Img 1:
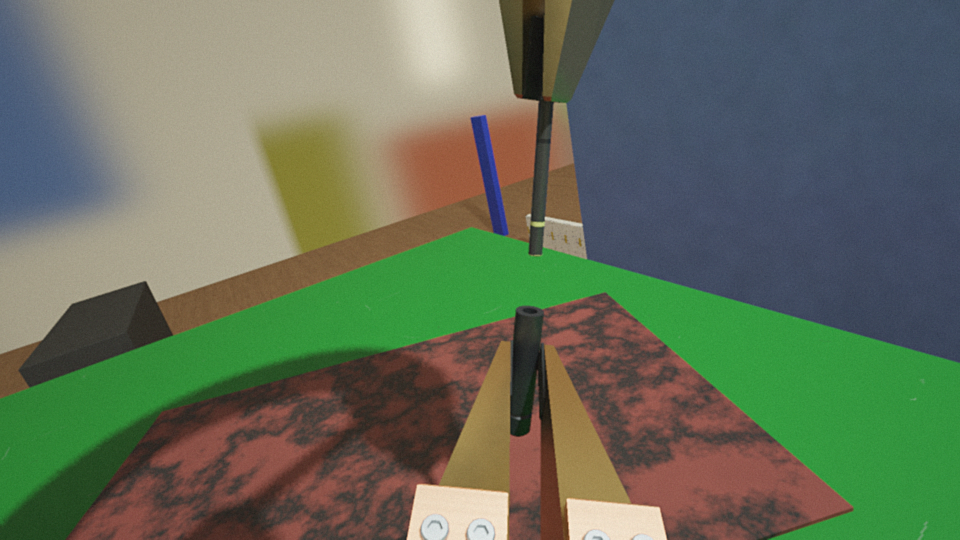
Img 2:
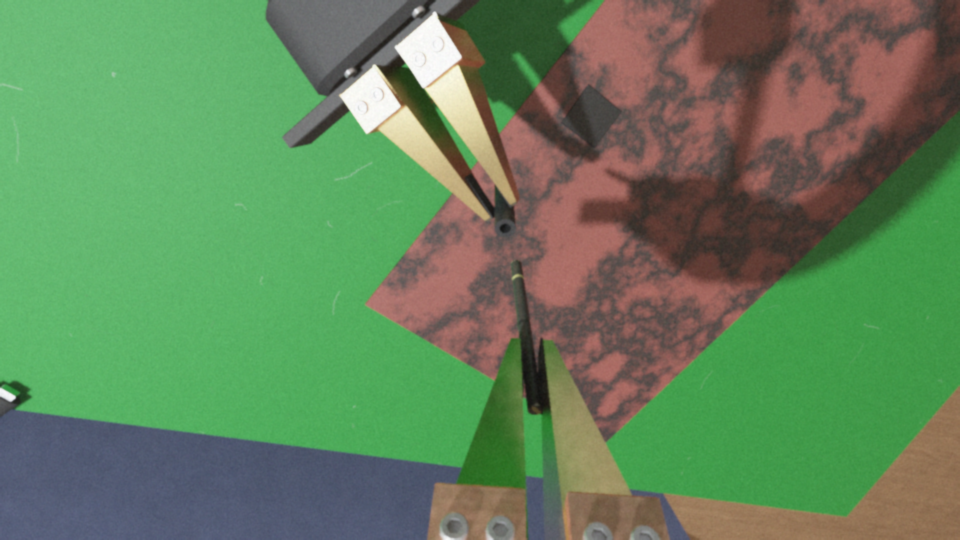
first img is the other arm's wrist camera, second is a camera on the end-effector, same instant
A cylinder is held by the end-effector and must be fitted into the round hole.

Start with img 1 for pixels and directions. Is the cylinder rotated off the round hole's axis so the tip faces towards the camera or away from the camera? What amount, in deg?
1.1 degrees towards

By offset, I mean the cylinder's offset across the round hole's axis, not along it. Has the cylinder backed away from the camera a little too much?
Yes

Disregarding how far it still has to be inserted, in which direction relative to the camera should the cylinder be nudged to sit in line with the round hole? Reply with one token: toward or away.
toward

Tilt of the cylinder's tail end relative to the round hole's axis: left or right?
left

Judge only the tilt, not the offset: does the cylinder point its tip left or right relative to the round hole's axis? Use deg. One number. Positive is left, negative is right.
-2.0
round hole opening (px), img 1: x=529, y=310
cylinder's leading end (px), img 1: x=535, y=254
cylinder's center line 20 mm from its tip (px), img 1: x=540, y=187
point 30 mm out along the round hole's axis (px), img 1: x=540, y=209
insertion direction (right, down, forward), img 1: [-0.07, 0.95, 0.30]
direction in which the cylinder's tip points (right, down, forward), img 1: [-0.04, 0.96, 0.28]
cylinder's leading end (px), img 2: x=516, y=264
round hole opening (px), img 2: x=505, y=228
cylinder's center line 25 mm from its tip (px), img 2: x=522, y=309
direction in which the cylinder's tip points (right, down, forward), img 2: [-0.02, -0.61, 0.79]
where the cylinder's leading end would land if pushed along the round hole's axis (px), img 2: x=514, y=241
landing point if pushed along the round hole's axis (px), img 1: x=530, y=301

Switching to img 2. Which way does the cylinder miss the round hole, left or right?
right

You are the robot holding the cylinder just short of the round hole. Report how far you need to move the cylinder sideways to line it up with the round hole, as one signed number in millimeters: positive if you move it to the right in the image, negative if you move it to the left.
-3.5 mm
